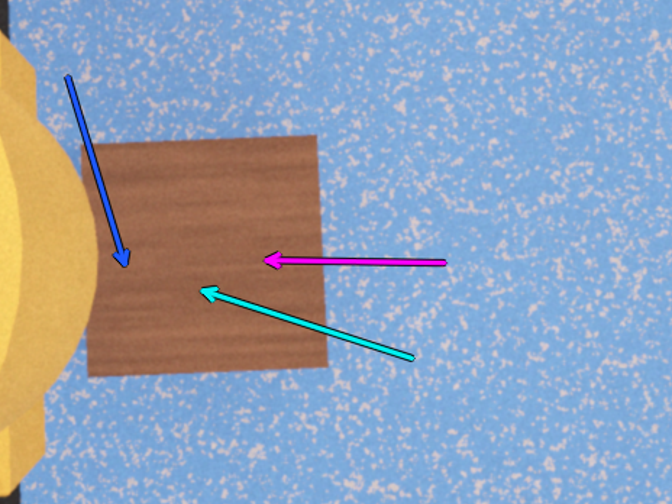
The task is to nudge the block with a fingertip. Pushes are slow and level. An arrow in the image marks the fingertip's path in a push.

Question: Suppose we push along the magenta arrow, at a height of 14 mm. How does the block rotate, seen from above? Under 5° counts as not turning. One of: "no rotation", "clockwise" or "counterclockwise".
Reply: no rotation
